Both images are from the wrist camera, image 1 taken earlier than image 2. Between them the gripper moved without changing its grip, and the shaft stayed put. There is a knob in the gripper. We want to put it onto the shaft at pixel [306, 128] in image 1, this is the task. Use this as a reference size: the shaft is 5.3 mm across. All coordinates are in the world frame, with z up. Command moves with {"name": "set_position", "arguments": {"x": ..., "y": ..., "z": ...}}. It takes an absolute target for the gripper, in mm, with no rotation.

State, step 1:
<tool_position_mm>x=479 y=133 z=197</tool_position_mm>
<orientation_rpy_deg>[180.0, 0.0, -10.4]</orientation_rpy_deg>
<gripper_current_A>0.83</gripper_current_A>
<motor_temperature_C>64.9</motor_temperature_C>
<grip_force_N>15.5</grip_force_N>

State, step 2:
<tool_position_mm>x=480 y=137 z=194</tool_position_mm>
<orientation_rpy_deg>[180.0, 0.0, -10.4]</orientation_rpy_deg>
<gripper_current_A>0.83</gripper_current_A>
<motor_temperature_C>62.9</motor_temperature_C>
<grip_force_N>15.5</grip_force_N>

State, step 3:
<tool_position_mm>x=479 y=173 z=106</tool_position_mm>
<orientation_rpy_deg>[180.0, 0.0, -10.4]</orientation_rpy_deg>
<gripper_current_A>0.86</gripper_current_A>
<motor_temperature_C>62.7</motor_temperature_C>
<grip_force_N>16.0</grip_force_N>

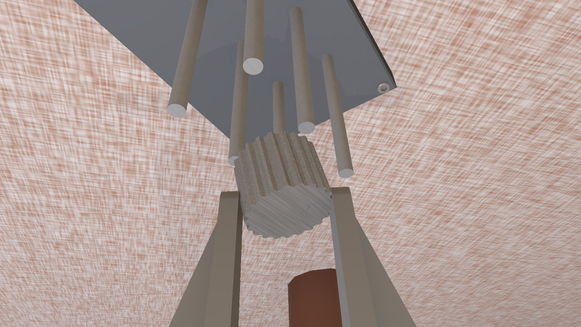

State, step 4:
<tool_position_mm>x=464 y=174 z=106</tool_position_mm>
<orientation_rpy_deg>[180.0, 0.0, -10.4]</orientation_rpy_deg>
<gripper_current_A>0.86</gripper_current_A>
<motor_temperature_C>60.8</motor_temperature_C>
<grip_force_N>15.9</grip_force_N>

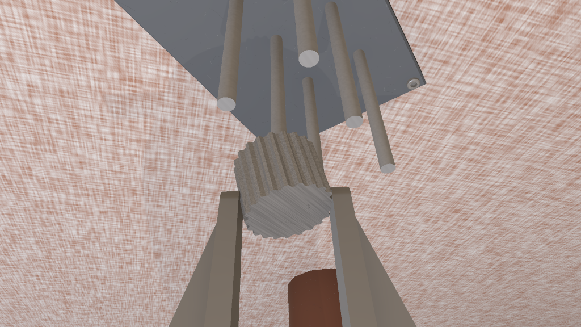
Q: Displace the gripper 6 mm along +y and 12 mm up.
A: {"name": "set_position", "arguments": {"x": 464, "y": 180, "z": 118}}
